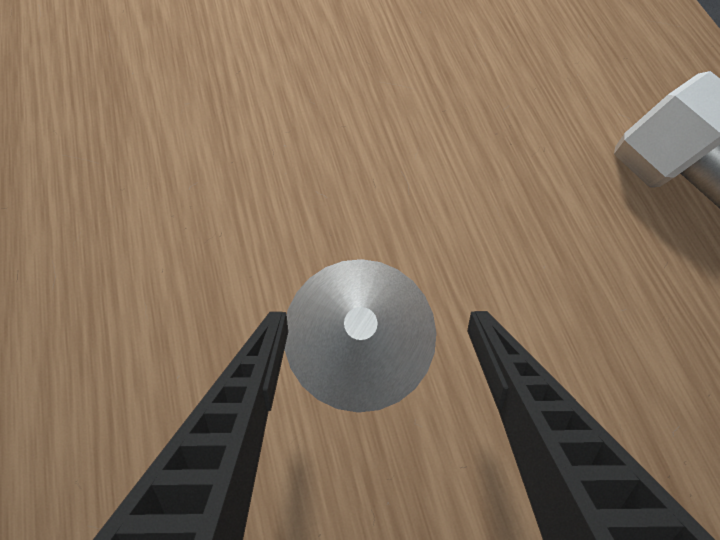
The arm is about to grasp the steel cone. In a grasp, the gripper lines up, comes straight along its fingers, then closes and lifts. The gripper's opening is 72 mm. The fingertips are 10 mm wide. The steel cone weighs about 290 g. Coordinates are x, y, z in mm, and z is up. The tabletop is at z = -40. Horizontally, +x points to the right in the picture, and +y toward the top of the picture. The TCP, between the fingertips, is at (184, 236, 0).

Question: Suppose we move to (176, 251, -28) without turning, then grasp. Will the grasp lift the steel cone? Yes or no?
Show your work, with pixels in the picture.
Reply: Open fingertips: (283, 302) and (434, 302)
Their height above the table: 12 mm
Way in: clear.
The fingers overlap it by 18 mm from their tips.
They meet a corner or a slope.
That's too steep for friction to hold.
Answer: No

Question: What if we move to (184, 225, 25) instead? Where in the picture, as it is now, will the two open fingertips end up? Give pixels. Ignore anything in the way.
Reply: (272, 340) and (493, 339)
